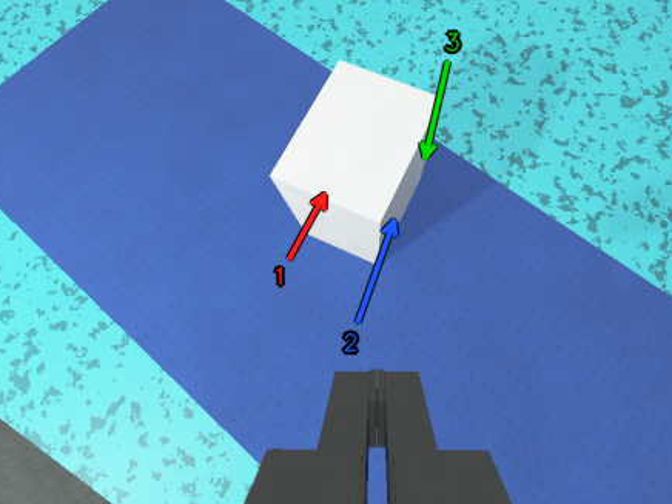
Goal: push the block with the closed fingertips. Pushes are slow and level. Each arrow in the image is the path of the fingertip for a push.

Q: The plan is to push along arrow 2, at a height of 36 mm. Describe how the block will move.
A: It slides, and turns counterclockwise by about 20° (seen from above).
